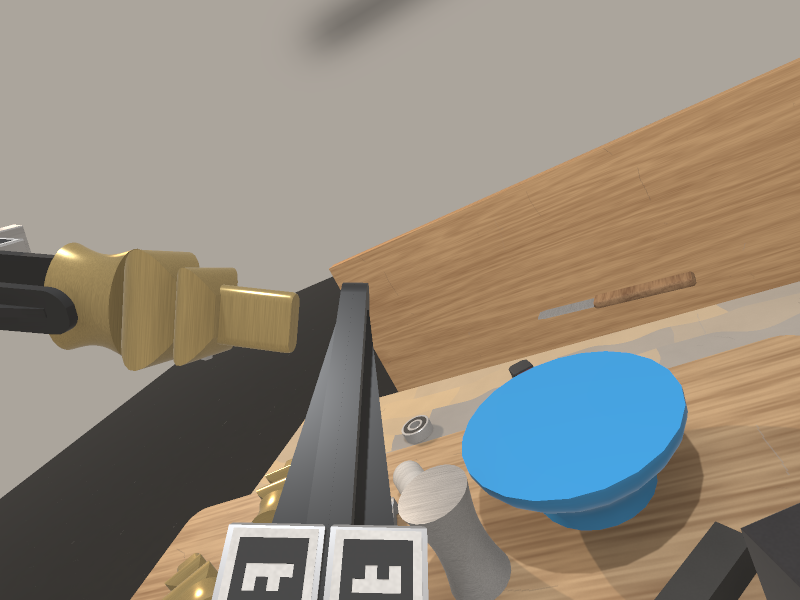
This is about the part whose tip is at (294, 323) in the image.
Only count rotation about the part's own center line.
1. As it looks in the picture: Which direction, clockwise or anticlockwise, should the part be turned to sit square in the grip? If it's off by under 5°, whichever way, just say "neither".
anticlockwise
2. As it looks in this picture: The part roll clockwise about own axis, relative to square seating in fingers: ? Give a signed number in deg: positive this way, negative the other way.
19
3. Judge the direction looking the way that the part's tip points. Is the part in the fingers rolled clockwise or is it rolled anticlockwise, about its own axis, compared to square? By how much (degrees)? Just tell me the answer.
anticlockwise, 19°
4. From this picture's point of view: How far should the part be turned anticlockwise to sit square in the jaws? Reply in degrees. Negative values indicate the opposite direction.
19
